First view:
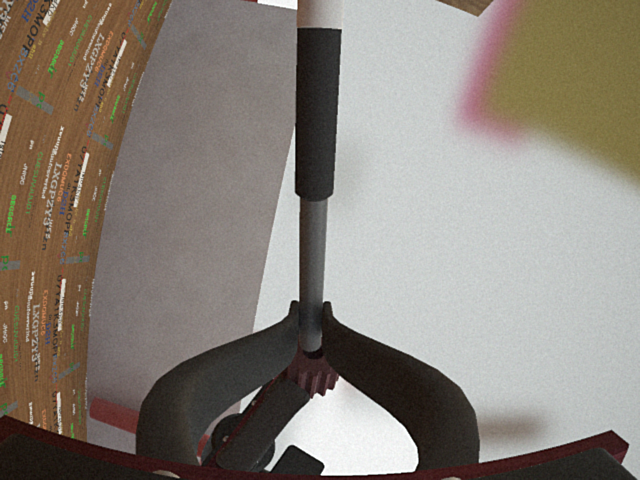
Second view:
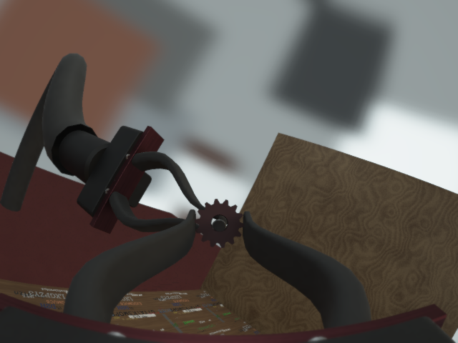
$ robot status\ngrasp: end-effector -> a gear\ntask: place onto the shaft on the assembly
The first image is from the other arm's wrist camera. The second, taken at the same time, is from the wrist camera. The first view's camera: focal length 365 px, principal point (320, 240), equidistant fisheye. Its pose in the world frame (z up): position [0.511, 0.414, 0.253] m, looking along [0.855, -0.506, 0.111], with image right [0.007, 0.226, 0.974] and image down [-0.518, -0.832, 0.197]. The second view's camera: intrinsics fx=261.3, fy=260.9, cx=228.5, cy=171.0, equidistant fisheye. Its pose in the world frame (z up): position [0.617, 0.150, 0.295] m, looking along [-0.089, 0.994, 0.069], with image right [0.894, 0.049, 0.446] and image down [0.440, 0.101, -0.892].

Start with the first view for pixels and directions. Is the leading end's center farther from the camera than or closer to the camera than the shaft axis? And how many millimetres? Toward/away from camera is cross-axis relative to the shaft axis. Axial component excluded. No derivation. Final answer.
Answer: 1 mm closer
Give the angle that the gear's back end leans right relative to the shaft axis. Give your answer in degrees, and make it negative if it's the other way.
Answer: -4
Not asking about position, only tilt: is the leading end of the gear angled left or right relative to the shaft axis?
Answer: right
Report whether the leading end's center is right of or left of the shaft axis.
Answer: right
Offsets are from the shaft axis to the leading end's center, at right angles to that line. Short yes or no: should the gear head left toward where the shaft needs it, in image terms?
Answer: Yes
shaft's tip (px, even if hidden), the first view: (309, 344)
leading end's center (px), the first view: (313, 351)
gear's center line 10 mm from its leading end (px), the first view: (311, 365)
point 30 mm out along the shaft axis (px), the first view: (308, 387)
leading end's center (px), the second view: (219, 223)
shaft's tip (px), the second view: (219, 226)
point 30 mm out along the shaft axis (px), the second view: (219, 222)
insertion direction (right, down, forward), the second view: [-0.04, 0.27, 0.96]
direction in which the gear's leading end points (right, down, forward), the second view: [-0.04, 0.19, 0.98]
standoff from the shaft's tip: 3 mm
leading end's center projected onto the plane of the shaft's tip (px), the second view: (219, 223)
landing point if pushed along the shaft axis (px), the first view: (313, 346)
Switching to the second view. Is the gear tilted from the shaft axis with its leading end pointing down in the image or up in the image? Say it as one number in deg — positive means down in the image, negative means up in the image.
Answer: -5
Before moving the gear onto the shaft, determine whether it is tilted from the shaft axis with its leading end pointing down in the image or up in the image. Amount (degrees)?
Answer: 5° up
